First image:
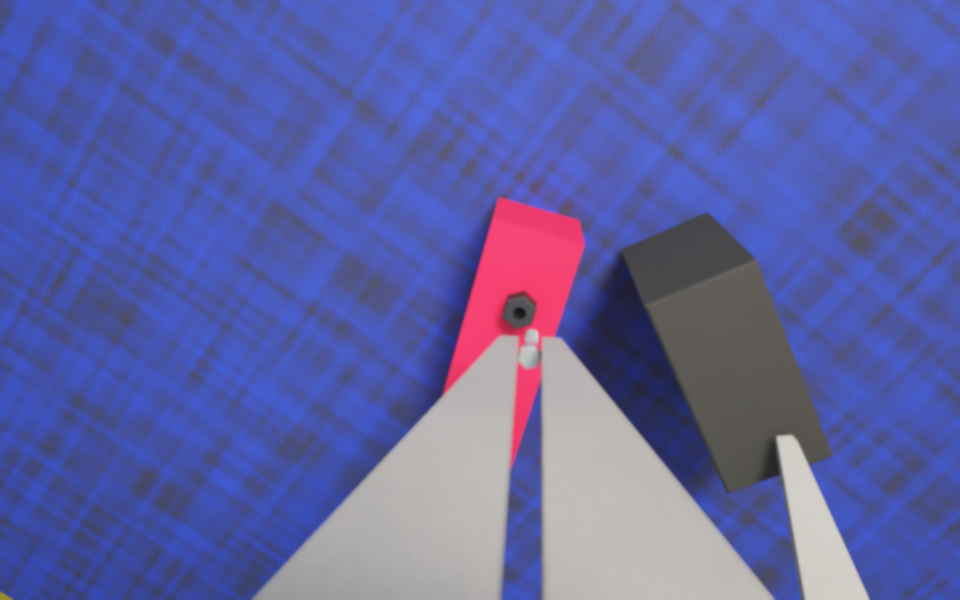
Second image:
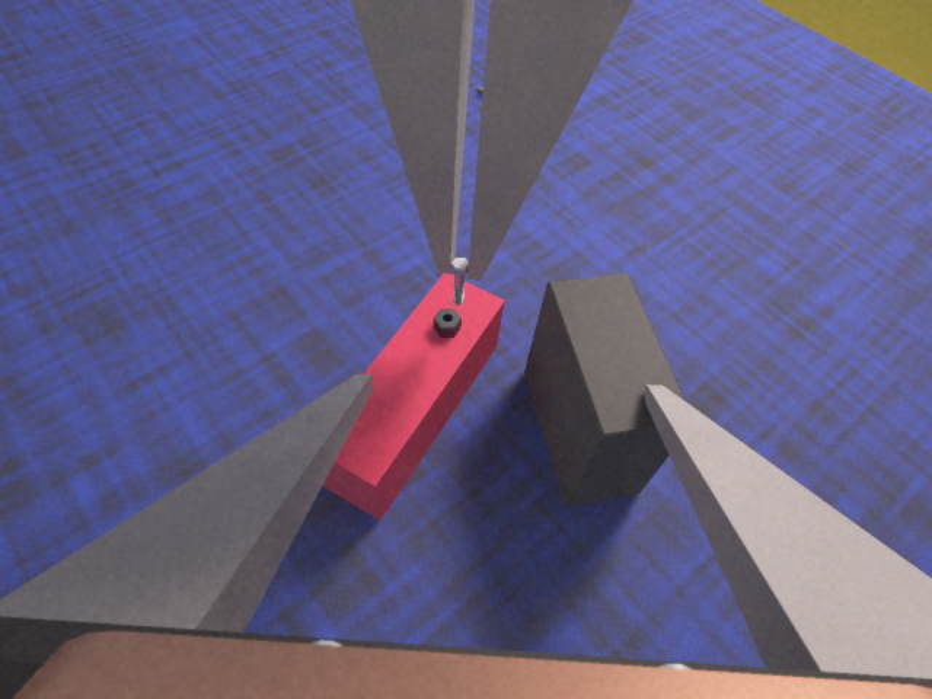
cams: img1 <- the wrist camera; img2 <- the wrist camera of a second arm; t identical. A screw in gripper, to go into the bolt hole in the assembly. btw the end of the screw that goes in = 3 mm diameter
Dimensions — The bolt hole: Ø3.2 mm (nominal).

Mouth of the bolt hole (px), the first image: (519, 313)
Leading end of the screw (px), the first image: (531, 335)
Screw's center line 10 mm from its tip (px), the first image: (530, 349)
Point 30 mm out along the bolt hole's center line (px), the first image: (515, 361)
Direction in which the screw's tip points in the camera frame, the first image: [0.10, -0.26, 0.96]
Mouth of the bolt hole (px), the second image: (447, 317)
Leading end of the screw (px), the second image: (458, 302)
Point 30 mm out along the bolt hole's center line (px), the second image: (451, 250)
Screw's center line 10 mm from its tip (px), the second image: (459, 278)
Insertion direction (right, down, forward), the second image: [-0.06, 0.56, 0.83]
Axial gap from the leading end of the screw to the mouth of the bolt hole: 10.7 mm
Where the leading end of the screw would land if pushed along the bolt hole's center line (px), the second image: (456, 323)
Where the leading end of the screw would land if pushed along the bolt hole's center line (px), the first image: (532, 319)

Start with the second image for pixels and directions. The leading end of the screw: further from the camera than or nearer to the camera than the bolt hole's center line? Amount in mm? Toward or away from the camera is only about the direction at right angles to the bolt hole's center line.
2.1 mm nearer

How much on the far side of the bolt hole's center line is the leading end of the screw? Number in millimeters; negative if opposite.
-2.1

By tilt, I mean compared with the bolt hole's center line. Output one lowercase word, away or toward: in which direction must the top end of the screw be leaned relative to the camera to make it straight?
toward

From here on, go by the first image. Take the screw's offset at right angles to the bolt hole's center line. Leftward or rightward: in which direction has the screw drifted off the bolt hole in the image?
Rightward
